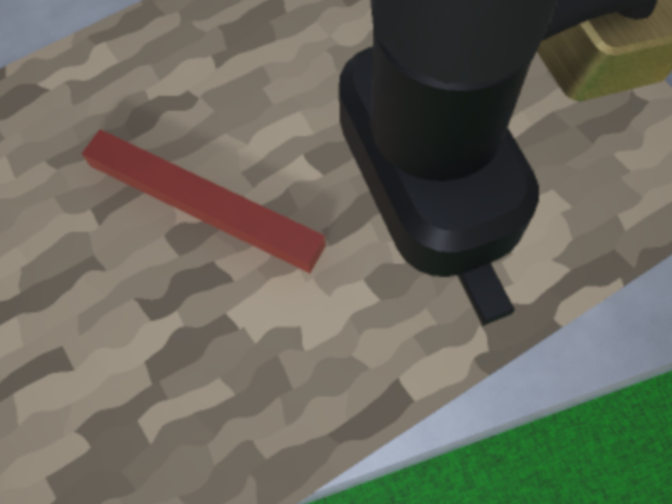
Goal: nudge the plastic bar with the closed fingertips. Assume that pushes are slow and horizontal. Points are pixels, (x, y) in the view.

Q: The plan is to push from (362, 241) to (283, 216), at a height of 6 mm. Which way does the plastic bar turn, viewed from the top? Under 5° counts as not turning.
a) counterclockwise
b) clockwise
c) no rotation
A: c
